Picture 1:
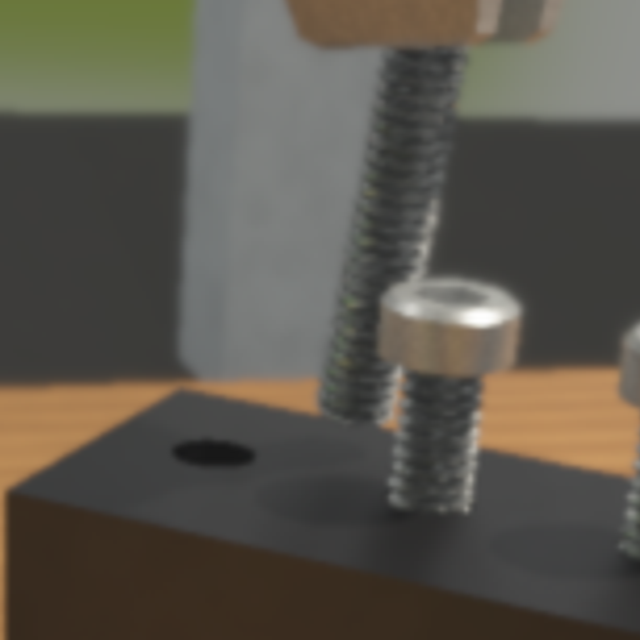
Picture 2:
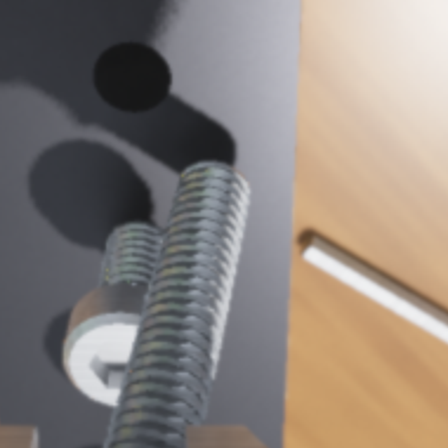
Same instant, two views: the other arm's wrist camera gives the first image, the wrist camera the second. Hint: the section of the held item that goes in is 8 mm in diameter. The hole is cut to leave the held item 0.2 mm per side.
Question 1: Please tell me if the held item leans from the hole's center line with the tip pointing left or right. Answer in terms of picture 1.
left
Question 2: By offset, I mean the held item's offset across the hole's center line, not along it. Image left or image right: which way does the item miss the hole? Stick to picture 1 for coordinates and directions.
Image right
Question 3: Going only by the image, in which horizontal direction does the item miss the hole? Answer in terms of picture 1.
Rightward
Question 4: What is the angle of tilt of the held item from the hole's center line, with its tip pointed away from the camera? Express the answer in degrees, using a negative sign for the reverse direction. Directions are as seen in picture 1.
10
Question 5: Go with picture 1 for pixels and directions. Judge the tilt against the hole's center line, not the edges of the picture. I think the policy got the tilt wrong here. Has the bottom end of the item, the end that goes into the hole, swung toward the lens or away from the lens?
away
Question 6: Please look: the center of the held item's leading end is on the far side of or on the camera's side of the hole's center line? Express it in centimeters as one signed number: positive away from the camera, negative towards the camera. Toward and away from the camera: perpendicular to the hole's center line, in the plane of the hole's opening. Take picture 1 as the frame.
0.41
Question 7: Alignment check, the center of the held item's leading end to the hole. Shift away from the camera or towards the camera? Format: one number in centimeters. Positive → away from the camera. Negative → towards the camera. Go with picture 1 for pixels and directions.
-0.41
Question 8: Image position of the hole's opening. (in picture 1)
(213, 453)
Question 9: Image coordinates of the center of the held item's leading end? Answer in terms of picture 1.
(353, 410)
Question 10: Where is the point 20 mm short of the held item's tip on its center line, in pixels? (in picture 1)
(391, 223)
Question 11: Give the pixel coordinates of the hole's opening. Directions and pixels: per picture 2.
(132, 77)
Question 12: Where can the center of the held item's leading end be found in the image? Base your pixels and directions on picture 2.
(214, 187)
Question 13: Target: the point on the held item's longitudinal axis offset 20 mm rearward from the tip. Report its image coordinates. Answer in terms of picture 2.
(180, 329)
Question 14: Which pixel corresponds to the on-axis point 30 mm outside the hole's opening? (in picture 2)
(98, 245)
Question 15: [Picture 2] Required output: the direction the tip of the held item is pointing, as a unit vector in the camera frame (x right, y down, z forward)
[0.21, -0.63, 0.75]
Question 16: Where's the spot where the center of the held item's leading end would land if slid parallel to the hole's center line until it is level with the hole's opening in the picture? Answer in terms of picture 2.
(215, 167)
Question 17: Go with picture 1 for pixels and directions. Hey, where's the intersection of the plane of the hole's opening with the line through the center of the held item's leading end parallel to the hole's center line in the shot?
(349, 449)
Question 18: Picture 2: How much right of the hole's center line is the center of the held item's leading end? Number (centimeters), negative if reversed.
1.00
